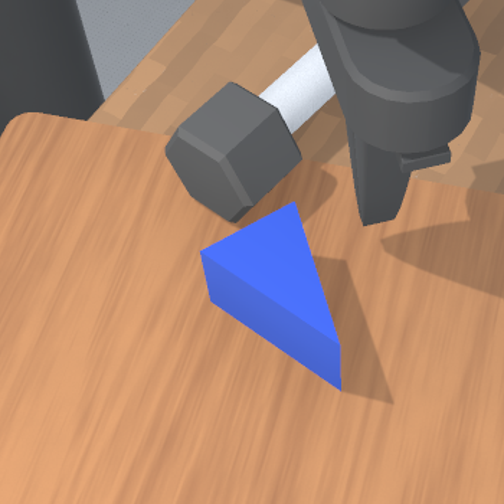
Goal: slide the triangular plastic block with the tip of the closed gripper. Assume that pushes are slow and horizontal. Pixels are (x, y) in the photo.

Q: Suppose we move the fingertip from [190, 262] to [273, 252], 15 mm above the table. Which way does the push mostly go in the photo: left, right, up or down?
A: right

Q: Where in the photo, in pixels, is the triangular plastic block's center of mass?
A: [279, 289]

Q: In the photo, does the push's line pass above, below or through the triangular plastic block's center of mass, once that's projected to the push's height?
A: Above it

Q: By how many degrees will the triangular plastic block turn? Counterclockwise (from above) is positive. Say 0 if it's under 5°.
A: -15
